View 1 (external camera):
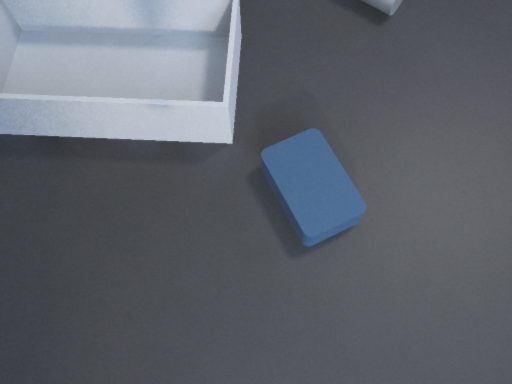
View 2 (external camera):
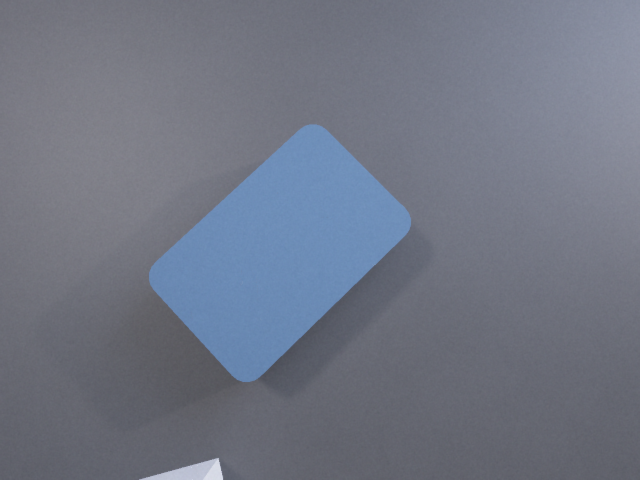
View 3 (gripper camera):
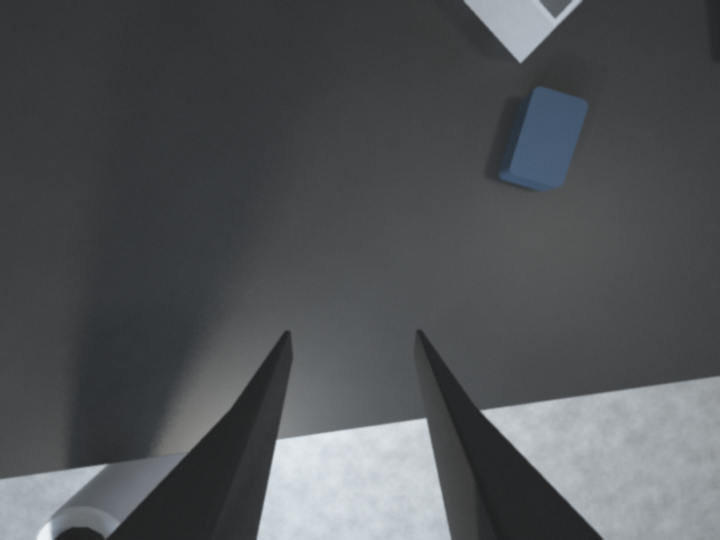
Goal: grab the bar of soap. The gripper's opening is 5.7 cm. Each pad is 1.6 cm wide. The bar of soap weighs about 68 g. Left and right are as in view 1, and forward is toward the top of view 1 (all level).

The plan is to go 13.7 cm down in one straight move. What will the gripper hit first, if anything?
Nothing
